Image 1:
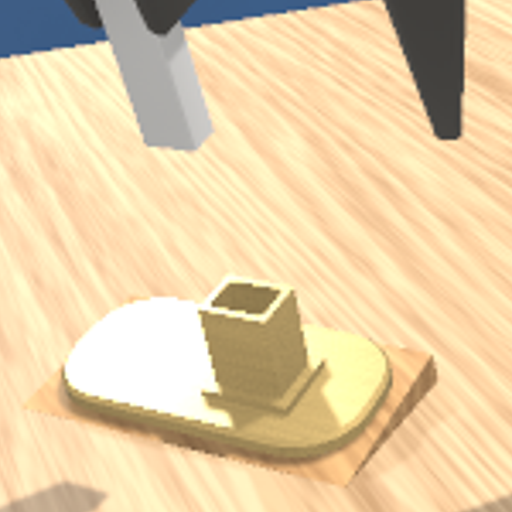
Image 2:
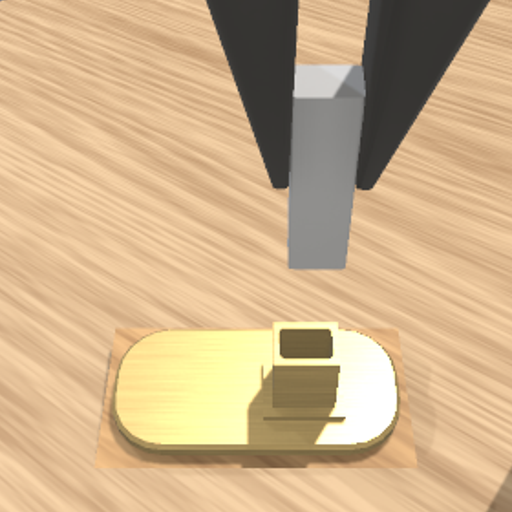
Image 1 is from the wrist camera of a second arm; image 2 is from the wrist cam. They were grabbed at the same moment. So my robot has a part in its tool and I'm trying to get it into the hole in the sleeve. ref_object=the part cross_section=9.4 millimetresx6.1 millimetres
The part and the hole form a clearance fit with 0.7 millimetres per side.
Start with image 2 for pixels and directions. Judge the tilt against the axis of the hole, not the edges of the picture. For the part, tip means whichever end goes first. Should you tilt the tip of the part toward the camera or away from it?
toward
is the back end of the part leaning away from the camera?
no
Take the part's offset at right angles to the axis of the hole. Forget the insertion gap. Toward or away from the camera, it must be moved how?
Away from the camera
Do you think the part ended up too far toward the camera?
Yes
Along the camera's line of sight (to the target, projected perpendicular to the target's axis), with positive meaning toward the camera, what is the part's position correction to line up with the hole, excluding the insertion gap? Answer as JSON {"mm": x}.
{"mm": -7}
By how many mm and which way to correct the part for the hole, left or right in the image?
1 mm left
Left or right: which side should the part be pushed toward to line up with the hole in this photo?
left
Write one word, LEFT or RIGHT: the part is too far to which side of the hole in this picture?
RIGHT
